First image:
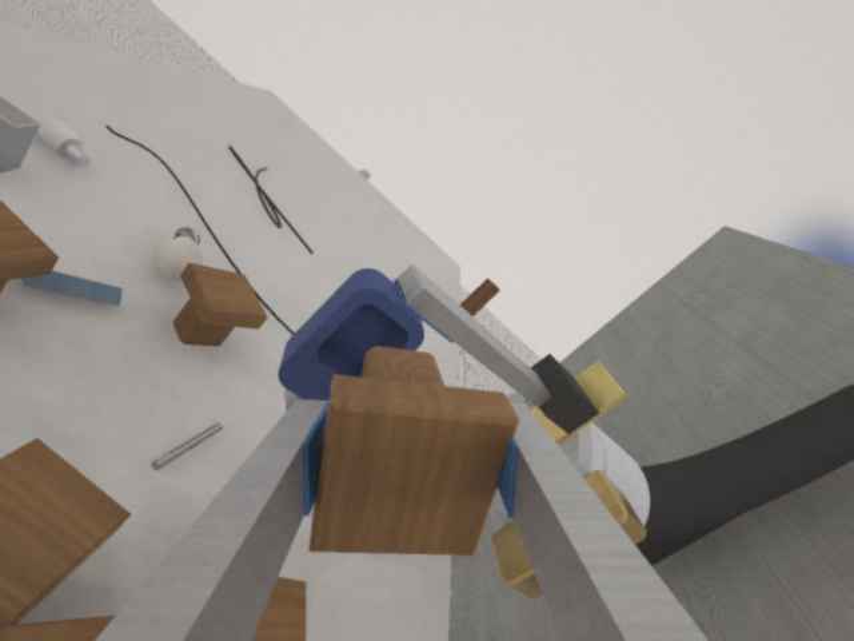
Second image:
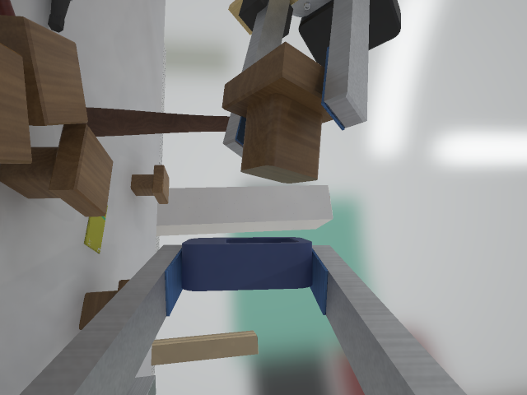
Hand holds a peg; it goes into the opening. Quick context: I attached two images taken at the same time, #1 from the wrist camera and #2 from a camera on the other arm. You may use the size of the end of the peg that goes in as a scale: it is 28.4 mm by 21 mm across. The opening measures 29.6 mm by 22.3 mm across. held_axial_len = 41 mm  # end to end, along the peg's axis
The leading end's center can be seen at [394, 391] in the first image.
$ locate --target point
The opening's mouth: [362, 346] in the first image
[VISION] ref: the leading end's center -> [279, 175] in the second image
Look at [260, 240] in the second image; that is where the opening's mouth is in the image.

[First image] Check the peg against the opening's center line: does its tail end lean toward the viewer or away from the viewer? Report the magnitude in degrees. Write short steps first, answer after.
If it were straight, the peg would be seen about 38° from end-on
It's seen about 32° from end-on
Its tail end leans 38 - 32 = 6° toward the viewer, so its leading end points away from the viewer
Answer: Toward, 6°
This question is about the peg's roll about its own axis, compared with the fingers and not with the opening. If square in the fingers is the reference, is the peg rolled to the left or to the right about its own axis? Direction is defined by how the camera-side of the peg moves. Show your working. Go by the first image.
Across its leading end, its midline runs from [359, 388] to [428, 394]
Square in the fingers, that would run from [359, 393] to [429, 389]
So it's rolled about 10° to the right
Answer: Right
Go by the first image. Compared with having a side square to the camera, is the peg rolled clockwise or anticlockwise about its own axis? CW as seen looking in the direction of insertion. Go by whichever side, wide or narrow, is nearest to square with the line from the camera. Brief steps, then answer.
Across its leading end, its midline runs from [359, 388] to [428, 394]
Square to the camera, that would run from [359, 398] to [428, 385]
So it's rolled about 19° clockwise
Answer: Clockwise
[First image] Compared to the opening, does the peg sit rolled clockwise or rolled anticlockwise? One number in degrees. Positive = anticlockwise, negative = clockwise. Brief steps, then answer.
Across its leading end, its midline runs from [359, 388] to [428, 394]
Matched to the opening, that would run from [368, 371] to [419, 410]
So it's rolled about 33° anticlockwise
Answer: +33
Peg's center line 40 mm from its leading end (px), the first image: [411, 487]
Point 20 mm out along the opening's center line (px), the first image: [362, 381]
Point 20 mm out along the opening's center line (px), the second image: [260, 193]
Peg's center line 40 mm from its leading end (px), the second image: [287, 85]
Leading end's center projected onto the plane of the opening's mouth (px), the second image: [279, 241]
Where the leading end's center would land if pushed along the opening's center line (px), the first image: [389, 343]
